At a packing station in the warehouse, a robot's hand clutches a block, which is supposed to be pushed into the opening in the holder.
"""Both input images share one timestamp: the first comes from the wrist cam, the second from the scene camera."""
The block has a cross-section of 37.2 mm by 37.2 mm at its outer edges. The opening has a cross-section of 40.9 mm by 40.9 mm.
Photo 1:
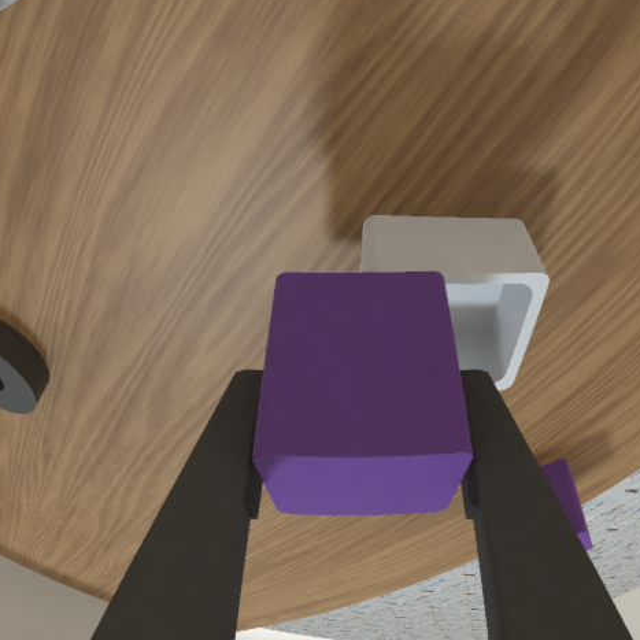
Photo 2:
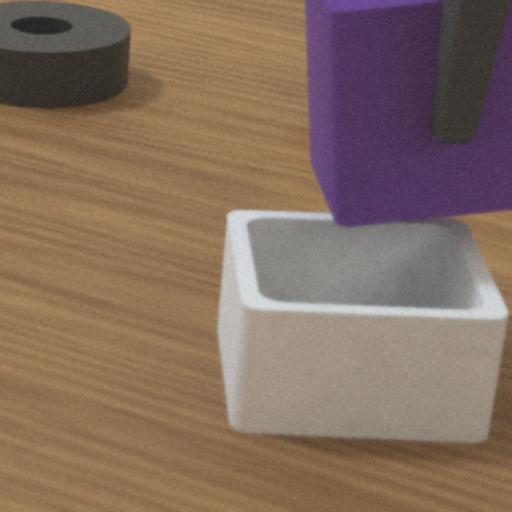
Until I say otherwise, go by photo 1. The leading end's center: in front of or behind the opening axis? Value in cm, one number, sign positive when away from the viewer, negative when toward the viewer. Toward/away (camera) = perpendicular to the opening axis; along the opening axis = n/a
-1.7

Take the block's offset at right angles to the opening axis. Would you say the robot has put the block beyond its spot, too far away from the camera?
No

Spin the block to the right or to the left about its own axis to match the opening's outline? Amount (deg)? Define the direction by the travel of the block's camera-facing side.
Right, 3°

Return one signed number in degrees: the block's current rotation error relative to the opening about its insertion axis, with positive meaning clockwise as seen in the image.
-3

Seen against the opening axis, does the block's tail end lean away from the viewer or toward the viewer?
Away

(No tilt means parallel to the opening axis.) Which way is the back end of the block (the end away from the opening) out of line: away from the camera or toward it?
Away from the camera

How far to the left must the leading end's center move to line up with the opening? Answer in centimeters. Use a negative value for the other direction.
-2.2

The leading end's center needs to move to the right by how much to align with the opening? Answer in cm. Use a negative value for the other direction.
2.2
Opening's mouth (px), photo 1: (447, 340)
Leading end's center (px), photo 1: (360, 323)
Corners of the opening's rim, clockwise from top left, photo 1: (377, 282), (536, 283), (502, 383), (368, 385)
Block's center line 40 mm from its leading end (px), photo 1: (362, 479)
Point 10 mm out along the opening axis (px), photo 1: (452, 367)
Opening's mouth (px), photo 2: (360, 261)
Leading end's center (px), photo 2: (415, 182)
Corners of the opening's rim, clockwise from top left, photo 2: (244, 216), (450, 224), (488, 311), (260, 301)
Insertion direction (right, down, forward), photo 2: [-0.02, 0.88, 0.47]
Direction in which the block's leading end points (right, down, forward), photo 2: [0.12, 0.87, 0.47]
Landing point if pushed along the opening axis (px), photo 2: (411, 215)
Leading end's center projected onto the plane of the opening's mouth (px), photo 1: (360, 303)
